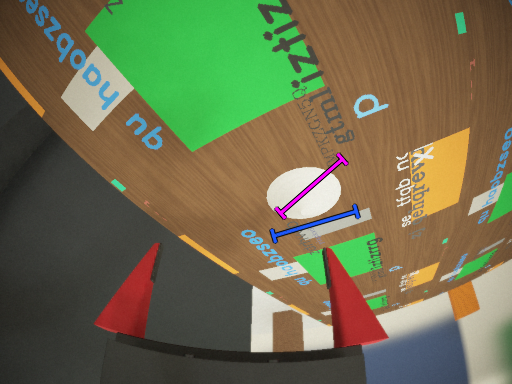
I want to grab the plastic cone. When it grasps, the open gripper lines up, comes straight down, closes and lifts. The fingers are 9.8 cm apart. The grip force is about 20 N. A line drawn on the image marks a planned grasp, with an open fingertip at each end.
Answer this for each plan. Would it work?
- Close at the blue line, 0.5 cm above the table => No.
